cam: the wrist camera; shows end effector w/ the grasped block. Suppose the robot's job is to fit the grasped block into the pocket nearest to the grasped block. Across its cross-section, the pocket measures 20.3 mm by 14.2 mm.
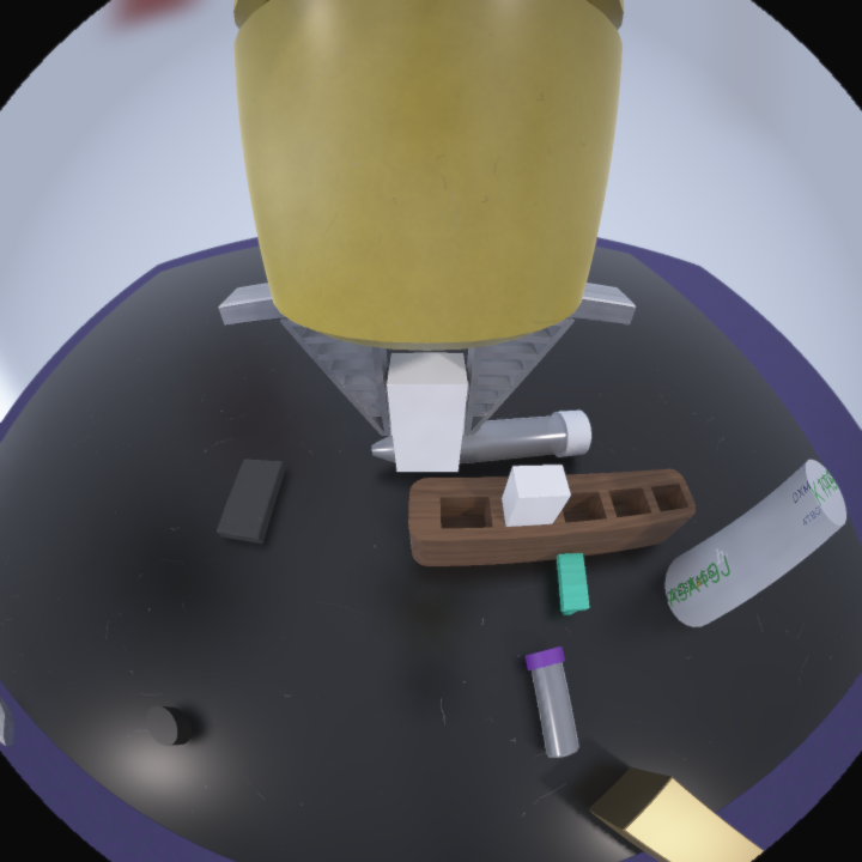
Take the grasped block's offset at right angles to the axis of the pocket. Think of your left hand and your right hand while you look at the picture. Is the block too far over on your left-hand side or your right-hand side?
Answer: It's too far over on the left-hand side.
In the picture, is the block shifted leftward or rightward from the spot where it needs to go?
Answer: It's shifted leftward.
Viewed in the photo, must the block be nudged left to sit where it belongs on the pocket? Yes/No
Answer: No
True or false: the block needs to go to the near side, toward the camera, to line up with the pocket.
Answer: True
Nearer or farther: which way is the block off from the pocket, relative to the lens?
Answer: Farther
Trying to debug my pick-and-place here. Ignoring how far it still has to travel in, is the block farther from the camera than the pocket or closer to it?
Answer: Farther
